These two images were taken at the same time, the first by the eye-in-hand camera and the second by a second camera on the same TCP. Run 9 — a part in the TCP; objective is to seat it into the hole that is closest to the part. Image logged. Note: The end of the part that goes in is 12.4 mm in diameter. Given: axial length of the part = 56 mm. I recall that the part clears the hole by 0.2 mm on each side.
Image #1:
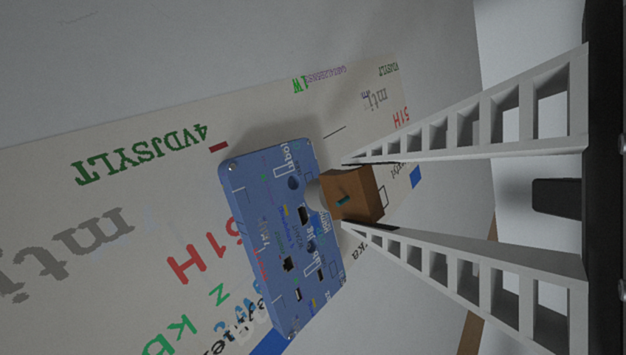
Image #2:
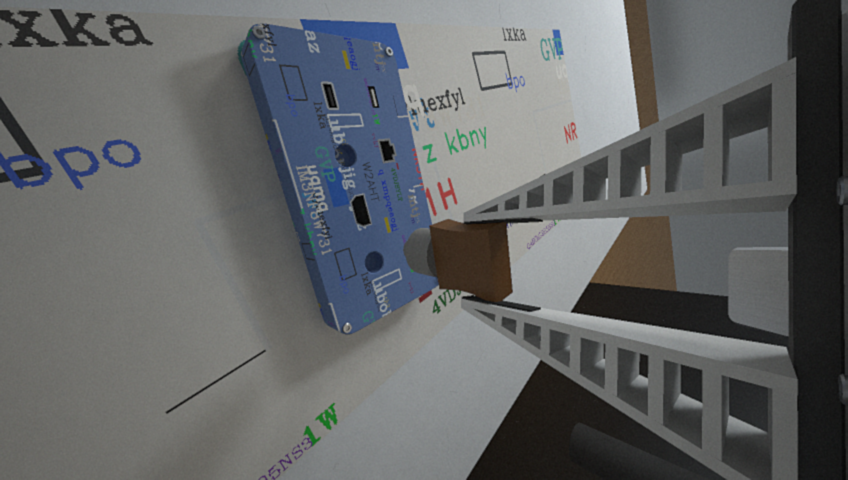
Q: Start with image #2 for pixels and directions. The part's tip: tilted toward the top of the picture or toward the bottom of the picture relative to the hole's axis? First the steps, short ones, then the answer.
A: Tip at [411, 249]
50 mm back along its center line: [488, 261]
If it were straight, that would be at [485, 251]
The difference has a component of 8.9 px toward the bottom of the picture
At about 2.38 px/mm, that's 8.9 / 2.38 = 3.7 mm
Its rear end leans asin(3.7 / 50) = 4° that way, so its tip points toward the top of the picture
=> up
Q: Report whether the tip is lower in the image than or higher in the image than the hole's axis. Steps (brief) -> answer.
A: Tip at [411, 249], hole at [374, 262]
Gap along the axis ≈ 28.1 mm
Pushed straight in, it lands at [383, 248]
Its miss has a component of 15.2 px toward the top of the picture
Scale that way ≈ 1.63 px/mm
Offset = 15.2 / 1.63 = 9.3 mm
=> higher
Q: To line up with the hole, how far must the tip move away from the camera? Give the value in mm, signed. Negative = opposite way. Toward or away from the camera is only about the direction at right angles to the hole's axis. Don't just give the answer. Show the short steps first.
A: Image #2: tip at [411, 249], hole at [374, 262]
Image #1: tip at [309, 194], hole at [293, 182]
Let g be the gap along the axis, d the offset away from image #2's camera, and s the offset downward in image #2
s ≈ -9.3 mm
In image #2 it looks 19.0 mm out along the axis: 0.52 g + 0.85 d + 0.04 s = 19.0
In image #1 it looks 12.2 mm out along the axis: 0.6 g - 0.8 d + 0.01 s = 12.2
Solving: g = 28.0 mm, d = 5.6 mm
=> -5.6
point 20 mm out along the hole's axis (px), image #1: [308, 182]
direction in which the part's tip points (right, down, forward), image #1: [-0.63, 0.08, 0.77]
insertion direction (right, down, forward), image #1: [-0.67, 0.00, 0.75]
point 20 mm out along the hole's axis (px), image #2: [393, 264]
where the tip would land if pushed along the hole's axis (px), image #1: [288, 192]
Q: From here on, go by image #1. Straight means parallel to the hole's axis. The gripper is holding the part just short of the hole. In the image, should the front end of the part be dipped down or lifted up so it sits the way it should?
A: up
